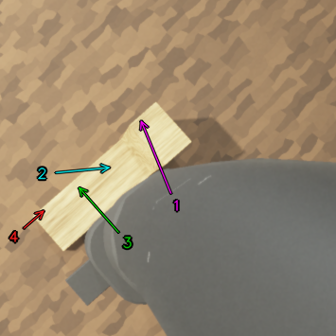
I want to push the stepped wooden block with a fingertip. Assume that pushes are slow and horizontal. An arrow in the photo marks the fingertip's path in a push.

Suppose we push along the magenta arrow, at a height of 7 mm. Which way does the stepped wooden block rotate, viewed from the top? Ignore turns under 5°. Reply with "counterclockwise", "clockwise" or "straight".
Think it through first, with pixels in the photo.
The push goes from (171, 193) to (141, 121).
In the photo, it goes mostly up.
The center of mass is at (126, 164).
The push's line passes right of the center of mass.
Pushing up, right of the center of mass, turns it counterclockwise.
Answer: counterclockwise
